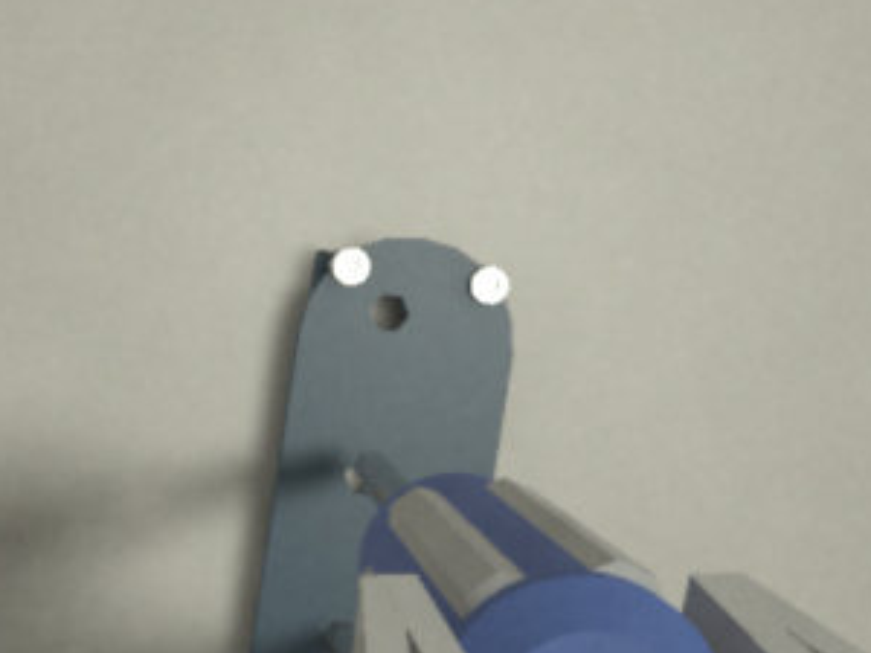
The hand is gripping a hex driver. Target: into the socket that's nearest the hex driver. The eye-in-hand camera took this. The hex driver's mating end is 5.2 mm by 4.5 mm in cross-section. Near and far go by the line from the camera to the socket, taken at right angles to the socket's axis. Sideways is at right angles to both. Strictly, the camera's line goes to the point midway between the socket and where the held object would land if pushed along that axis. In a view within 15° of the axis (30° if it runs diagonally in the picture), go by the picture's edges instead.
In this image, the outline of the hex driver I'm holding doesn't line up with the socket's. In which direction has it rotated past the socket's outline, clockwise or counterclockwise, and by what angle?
Counterclockwise, 8.2°.

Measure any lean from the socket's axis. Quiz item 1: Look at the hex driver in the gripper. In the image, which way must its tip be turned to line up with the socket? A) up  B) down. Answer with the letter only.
B

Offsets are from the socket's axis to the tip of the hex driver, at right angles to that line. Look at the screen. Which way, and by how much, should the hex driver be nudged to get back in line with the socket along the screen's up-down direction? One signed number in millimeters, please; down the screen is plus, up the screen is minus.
+1.6 mm

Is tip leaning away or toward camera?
away

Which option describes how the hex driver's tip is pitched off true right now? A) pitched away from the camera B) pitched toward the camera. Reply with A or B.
A

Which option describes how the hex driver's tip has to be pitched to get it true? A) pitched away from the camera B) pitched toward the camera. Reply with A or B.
B

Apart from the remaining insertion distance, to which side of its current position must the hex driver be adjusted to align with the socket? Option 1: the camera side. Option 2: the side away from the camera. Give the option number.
2

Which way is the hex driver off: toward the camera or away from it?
Toward the camera, 2.5 mm.

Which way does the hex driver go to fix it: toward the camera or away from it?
Away from the camera, 2.5 mm.
